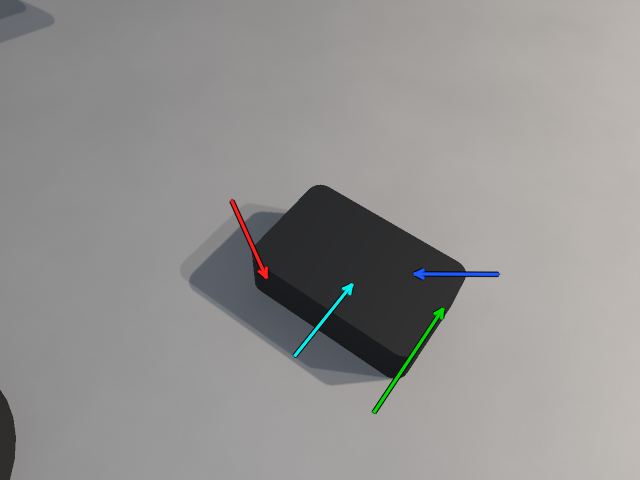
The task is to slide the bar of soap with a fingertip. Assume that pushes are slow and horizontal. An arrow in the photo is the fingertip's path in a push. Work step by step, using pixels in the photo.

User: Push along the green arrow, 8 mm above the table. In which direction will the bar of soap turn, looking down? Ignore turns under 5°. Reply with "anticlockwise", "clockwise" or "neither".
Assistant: Center of mass: (355, 276)
Path: (374, 411) to (442, 309)
Looking along the push, its line passes 37 mm right of the center of mass.
Pushing on the right turns it counterclockwise.
Answer: anticlockwise
